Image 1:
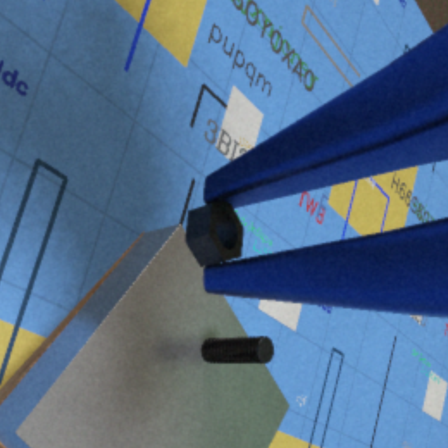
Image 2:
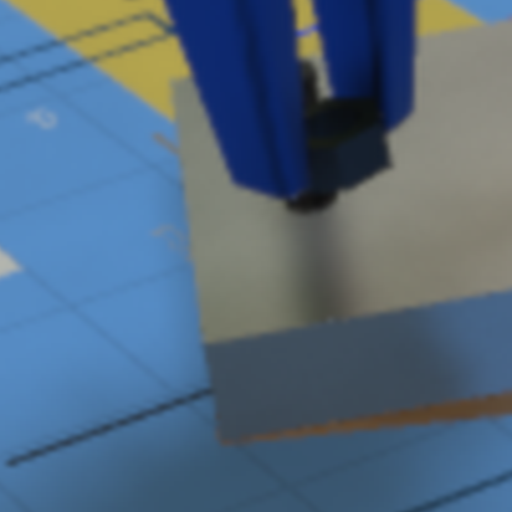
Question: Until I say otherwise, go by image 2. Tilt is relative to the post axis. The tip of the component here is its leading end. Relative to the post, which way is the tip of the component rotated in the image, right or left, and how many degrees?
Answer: Right, 6 degrees

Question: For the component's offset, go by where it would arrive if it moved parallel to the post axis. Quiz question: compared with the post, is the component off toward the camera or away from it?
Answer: Toward it

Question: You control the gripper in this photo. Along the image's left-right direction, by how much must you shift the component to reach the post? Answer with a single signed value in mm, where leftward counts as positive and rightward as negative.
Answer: +5.1 mm

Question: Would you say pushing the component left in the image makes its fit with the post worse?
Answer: No
